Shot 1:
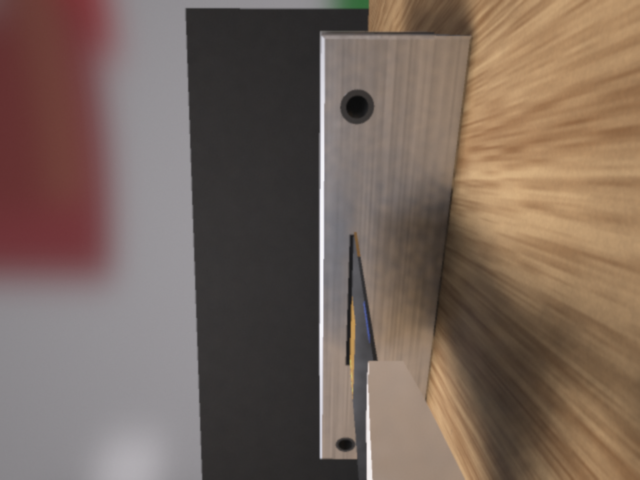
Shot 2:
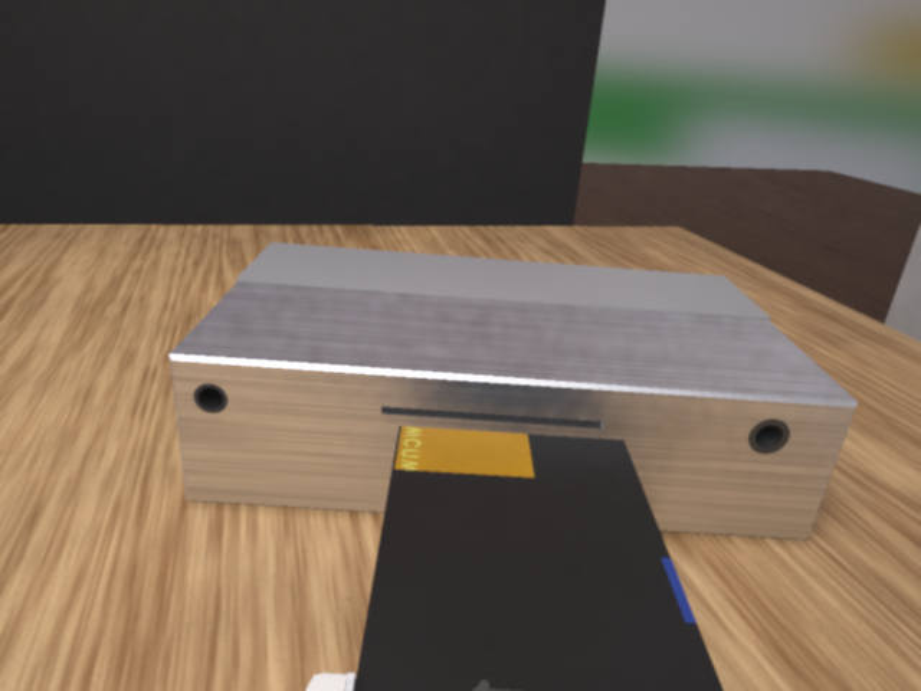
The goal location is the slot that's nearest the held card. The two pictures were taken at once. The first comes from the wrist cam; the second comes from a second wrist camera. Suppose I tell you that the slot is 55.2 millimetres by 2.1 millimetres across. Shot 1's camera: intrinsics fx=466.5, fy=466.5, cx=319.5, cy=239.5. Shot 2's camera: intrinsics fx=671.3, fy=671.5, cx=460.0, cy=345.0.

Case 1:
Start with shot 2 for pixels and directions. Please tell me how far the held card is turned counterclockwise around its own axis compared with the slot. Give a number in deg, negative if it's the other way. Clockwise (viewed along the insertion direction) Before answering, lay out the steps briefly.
Across its tip, its midline runs from (405, 427) to (617, 440)
Matched to the slot, that would run from (405, 426) to (617, 441)
So it's rolled about 0°
Answer: 0
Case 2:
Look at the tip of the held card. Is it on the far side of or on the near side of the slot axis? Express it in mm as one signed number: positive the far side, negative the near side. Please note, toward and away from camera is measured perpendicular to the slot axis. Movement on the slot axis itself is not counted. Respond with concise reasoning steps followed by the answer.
Shot 2: tip at (511, 434), slot at (492, 417)
Shot 1: tip at (353, 303), slot at (350, 304)
Let g be the gap along the axis, d the offset away from shot 2's camera, and s the offset to the right in shot 2
s ≈ 4.2 mm
In shot 2 it looks 4.2 mm out along the axis: 0.51 g + 0.86 d - 0.02 s = 4.2
In shot 1 it looks 1.0 mm across the axis (right is positive): 1.0 d - 0.07 s = 1.0
Solving: g = 6.2 mm, d = 1.3 mm
Answer: +1.3
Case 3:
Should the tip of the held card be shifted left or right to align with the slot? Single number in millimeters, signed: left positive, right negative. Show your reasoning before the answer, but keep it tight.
Tip at (511, 434), slot at (492, 417)
Gap along the axis ≈ 6.3 mm
Pushed straight in, it lands at (510, 420)
Its miss has a component of 16.9 px right
Scale that way ≈ 4.03 px/mm
Offset = 16.9 / 4.03 = 4.2 mm
Answer: +4.2
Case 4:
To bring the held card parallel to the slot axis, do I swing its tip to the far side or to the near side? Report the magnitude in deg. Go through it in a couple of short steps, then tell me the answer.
If it were straight, the held card would be seen about 32° from end-on
It's seen about 32° from end-on
Its tail end leans 32 - 32 = 0°
Answer: 0°
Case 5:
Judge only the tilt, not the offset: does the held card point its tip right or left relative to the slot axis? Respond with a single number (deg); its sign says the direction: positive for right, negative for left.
0
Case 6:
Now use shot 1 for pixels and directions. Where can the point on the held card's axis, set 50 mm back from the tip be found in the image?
(364, 411)
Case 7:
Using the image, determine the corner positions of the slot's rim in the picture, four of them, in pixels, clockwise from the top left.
(349, 235), (355, 235), (350, 364), (345, 364)
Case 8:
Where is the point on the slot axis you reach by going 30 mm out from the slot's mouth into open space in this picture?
(355, 357)
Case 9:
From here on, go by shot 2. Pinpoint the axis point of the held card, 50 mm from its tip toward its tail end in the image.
(530, 589)
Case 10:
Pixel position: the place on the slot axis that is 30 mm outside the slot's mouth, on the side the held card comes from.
(498, 491)
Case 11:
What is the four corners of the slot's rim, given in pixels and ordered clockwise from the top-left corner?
(382, 406), (602, 421), (601, 428), (382, 413)
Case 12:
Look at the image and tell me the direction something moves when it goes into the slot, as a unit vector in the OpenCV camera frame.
[0.01, -0.41, 0.91]
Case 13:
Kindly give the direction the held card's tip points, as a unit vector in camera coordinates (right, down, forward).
[0.01, -0.41, 0.91]
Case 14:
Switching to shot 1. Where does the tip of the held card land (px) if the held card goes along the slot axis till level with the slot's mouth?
(352, 294)
